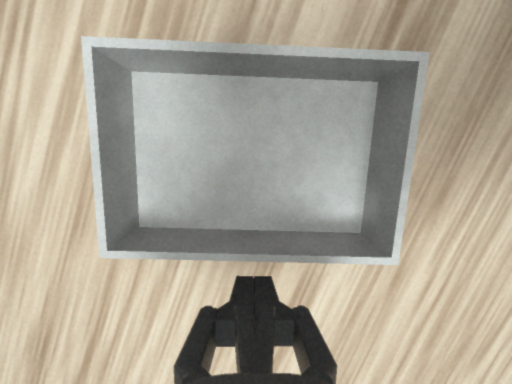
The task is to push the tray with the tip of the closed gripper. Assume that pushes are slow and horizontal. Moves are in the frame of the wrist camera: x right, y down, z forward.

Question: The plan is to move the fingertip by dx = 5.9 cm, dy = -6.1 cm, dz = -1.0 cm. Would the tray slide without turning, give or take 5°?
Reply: No

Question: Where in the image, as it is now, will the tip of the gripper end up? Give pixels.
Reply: (364, 176)

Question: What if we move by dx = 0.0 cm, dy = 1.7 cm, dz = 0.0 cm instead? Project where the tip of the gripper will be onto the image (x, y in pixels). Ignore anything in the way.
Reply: (253, 316)
